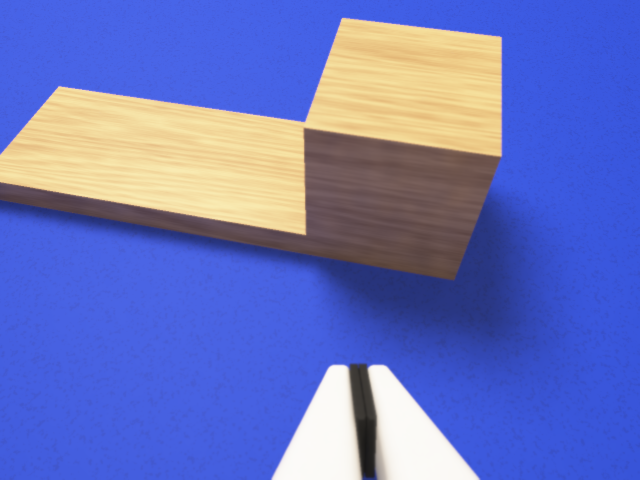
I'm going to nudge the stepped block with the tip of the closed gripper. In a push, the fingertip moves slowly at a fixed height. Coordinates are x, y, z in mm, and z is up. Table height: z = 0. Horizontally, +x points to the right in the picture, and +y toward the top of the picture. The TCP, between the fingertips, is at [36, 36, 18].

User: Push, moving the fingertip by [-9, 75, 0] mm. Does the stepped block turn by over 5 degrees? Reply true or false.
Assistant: false

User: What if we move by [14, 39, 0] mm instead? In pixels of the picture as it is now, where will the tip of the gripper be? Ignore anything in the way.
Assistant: [399, 256]
